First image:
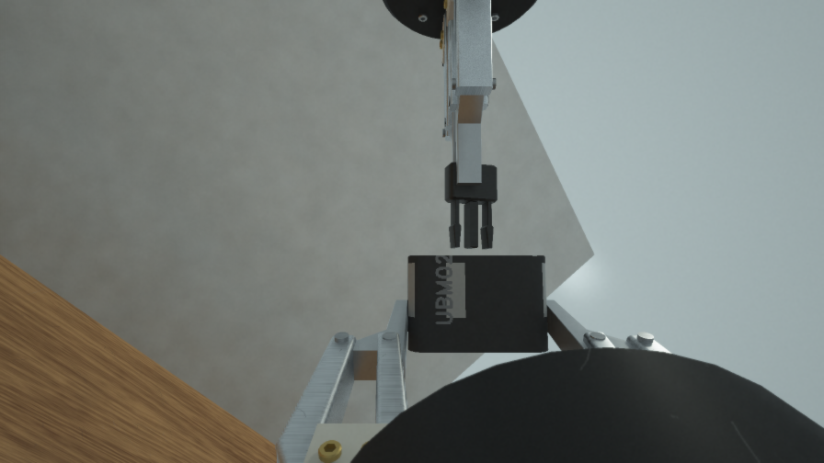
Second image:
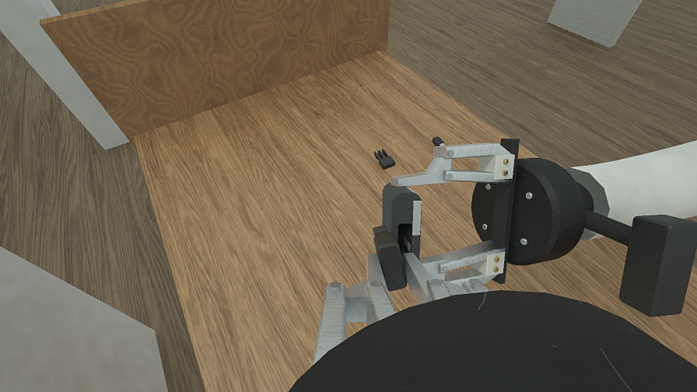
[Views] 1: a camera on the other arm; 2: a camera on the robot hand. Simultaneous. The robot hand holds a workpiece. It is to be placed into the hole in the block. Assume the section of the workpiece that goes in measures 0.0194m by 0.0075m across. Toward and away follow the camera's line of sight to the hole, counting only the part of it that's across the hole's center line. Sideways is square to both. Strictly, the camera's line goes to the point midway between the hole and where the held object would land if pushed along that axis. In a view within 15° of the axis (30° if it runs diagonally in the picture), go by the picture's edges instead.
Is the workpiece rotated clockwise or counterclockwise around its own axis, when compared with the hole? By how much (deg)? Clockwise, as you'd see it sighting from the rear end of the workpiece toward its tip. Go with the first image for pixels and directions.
Counterclockwise, 13.3 deg

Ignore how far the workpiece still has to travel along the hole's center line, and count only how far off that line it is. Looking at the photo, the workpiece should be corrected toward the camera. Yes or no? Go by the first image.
Yes

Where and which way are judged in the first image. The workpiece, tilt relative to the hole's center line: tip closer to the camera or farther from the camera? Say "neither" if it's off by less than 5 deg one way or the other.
neither

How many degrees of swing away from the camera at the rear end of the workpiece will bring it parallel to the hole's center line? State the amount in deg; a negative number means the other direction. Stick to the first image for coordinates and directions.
-0.9

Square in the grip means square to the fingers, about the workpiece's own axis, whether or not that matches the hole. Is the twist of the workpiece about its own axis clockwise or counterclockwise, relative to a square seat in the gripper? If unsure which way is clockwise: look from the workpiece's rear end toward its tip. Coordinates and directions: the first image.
Counterclockwise
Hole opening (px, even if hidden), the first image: (472, 256)
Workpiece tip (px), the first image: (471, 248)
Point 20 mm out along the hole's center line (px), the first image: (471, 208)
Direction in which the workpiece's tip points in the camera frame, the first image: [-0.01, 0.99, -0.12]
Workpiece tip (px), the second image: (382, 240)
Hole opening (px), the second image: (404, 240)
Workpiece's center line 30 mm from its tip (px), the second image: (389, 261)
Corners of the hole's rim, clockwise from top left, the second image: (398, 223), (412, 223), (411, 256), (397, 256)
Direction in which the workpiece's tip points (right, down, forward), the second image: [-0.03, -0.19, 0.98]
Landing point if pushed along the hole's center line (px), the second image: (381, 238)
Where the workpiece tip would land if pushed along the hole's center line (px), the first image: (471, 257)
